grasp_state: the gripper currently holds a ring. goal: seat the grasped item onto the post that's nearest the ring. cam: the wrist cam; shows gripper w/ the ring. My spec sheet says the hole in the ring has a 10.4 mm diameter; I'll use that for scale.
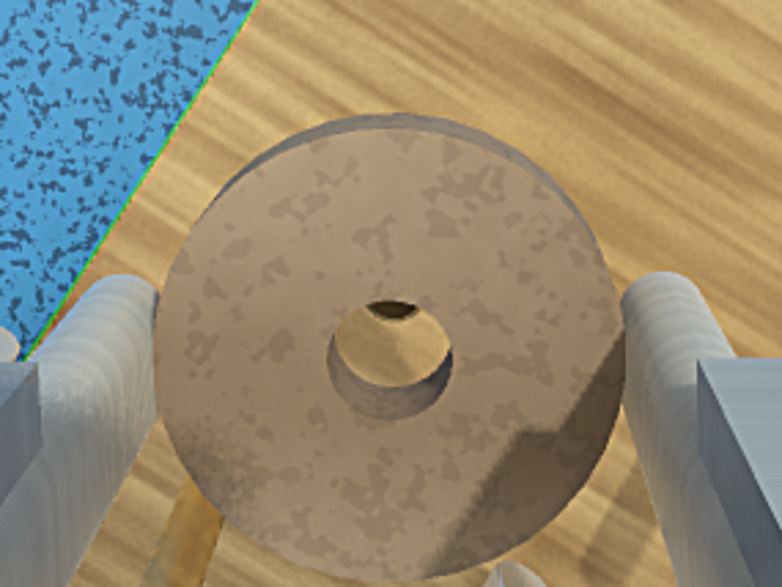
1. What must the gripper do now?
It's lined up and straight, so slide it straight on.
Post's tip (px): (394, 291)
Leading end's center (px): (393, 330)
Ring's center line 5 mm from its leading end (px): (390, 353)
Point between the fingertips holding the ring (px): (392, 348)
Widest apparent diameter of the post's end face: 56 px
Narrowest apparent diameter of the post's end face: 53 px
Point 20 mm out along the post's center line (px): (382, 381)
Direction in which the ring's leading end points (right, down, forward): [-0.01, -0.12, 0.99]
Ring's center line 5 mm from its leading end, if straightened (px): (390, 353)
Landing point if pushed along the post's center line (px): (397, 294)
